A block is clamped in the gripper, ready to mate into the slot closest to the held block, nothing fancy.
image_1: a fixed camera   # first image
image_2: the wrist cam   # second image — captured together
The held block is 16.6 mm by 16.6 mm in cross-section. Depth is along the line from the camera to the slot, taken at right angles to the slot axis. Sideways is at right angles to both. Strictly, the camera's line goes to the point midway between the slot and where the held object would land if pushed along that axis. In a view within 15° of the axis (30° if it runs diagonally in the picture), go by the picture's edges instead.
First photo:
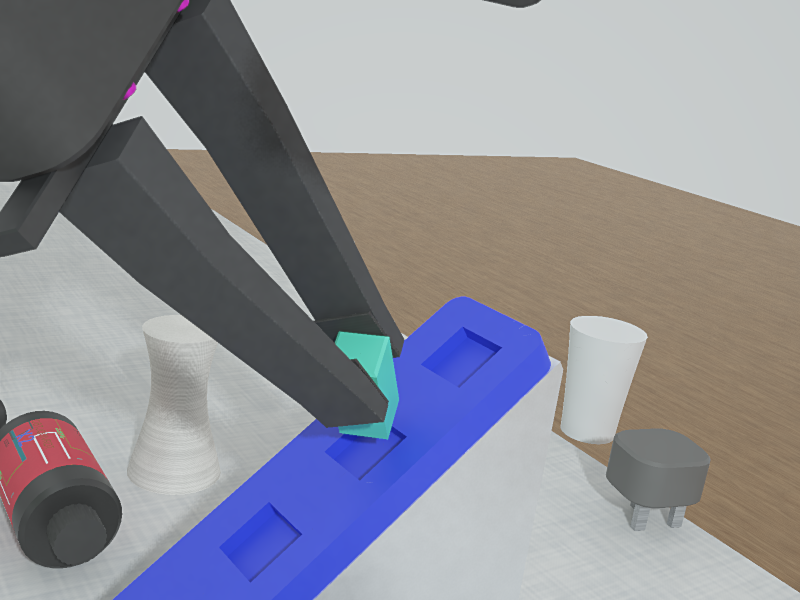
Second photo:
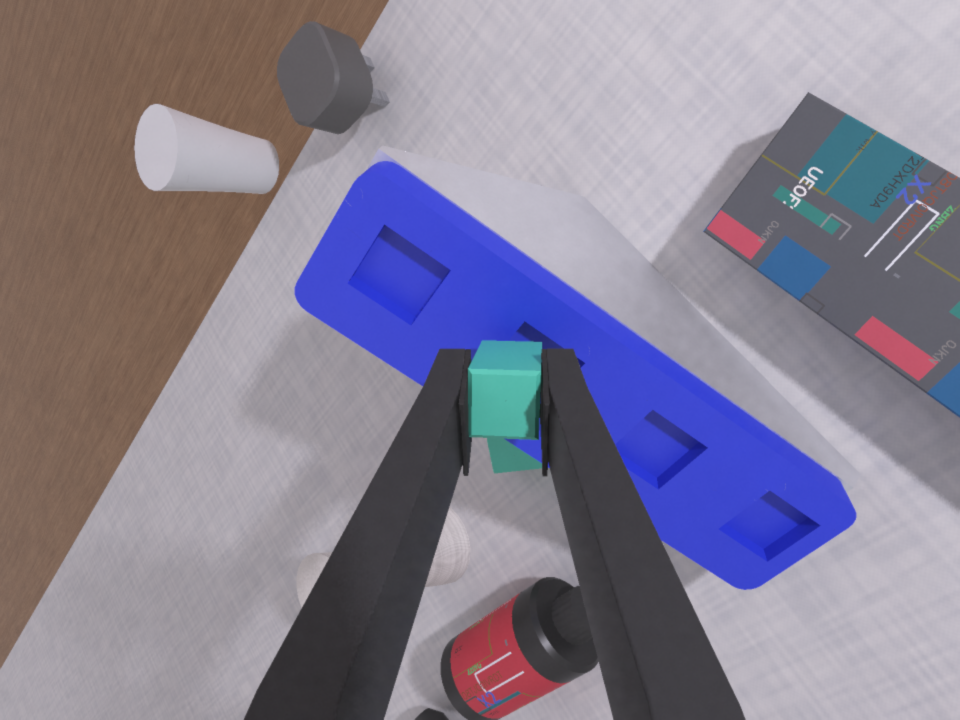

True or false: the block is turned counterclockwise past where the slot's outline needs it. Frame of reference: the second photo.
True
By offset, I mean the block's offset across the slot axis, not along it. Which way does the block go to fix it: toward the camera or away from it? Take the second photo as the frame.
Away from the camera, 2.7 mm.
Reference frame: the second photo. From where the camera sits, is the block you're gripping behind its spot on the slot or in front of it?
In front
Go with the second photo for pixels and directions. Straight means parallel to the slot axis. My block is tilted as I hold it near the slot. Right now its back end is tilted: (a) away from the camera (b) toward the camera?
b
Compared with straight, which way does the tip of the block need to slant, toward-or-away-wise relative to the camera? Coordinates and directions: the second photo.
Toward the camera
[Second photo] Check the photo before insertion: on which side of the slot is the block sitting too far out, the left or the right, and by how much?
The left, 5.8 mm
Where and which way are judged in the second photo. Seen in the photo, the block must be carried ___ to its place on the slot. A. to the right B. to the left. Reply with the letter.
A
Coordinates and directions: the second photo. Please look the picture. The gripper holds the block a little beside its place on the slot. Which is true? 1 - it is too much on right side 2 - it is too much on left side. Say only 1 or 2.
2
